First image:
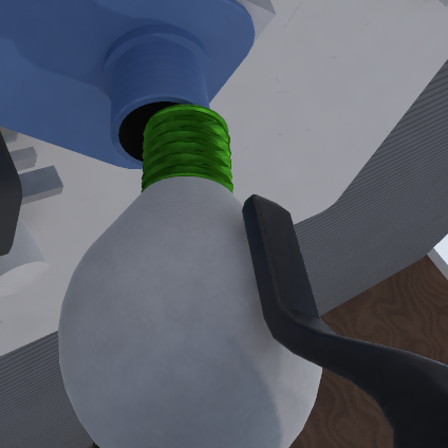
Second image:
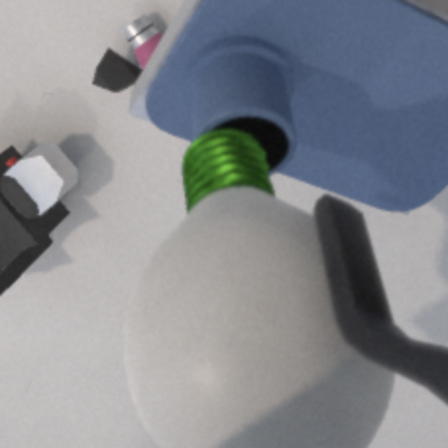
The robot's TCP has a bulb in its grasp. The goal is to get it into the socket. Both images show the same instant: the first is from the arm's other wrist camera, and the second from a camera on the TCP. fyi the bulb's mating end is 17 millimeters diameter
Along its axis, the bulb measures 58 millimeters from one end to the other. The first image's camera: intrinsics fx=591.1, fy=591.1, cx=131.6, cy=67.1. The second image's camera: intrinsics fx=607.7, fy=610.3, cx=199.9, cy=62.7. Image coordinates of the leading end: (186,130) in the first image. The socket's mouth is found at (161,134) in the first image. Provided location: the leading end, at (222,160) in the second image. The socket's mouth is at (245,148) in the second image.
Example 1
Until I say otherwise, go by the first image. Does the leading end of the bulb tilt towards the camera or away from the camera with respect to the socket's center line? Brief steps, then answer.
Leading end at (186,130)
50 mm back along its center line: (188,412)
If it were straight, that would be at (221,397)
The difference has a component of 16.9 px away from the camera
At about 3.31 px/mm, that's 16.9 / 3.31 = 5.1 mm
Its rear end leans asin(5.1 / 50) = 6° that way, so its leading end points towards the camera
Answer: towards

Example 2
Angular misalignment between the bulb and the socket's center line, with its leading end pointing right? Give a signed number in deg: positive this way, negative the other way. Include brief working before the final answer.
Leading end at (186,130)
50 mm back along its center line: (188,412)
If it were straight, that would be at (221,397)
The difference has a component of 34.5 px left
At about 7.52 px/mm, that's 34.5 / 7.52 = 4.6 mm
Its rear end leans asin(4.6 / 50) = 5° that way, so its leading end points right
Answer: 5

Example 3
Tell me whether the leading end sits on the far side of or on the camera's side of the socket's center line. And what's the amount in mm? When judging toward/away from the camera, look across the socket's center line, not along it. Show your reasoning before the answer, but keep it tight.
The first image: leading end at (186,130), socket at (161,134)
The second image: leading end at (222,160), socket at (245,148)
Let g be the gap along the axis, d the offset away from the first image's camera, and s the offset to the right in the first image
s ≈ 4.9 mm
In the first image it looks -0.4 mm out along the axis: 0.7 g + 0.72 d - 0.02 s = -0.4
In the second image it looks 1.9 mm out along the axis: 0.72 g - 0.7 d = 1.9
Solving: g = 1.1 mm, d = -1.5 mm
Answer: 1.5 mm to the camera's side

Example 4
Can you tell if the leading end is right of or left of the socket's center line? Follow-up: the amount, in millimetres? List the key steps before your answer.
Leading end at (186,130), socket at (161,134)
Gap along the axis ≈ 1.2 mm
Pushed straight in, it lands at (185,126)
Its miss has a component of 24.7 px right
Scale that way ≈ 5.01 px/mm
Offset = 24.7 / 5.01 = 4.9 mm
Answer: 4.9 mm right
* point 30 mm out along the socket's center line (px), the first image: (172,264)
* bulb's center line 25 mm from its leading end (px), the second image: (241,259)
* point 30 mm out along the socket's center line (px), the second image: (260,283)
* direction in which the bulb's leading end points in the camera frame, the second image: [-0.10, -0.51, 0.85]
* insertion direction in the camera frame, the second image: [-0.02, -0.61, 0.79]
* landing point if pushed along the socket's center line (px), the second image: (222,156)
